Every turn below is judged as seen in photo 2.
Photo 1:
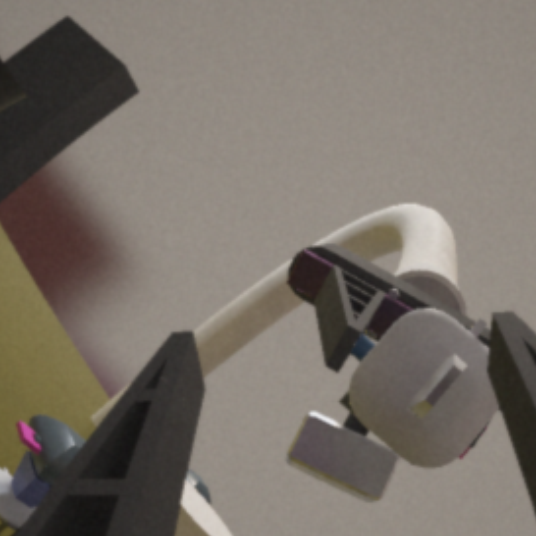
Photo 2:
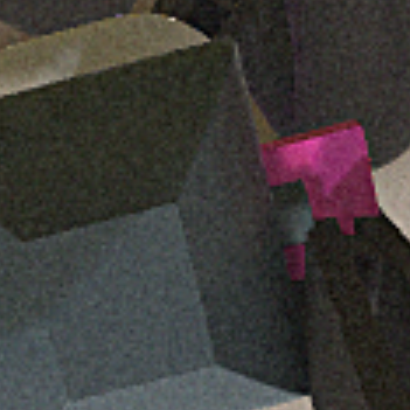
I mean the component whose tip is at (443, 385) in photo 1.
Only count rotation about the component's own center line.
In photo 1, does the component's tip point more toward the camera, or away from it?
Toward

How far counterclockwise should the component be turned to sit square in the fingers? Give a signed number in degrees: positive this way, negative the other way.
-11

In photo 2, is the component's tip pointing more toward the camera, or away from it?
Away
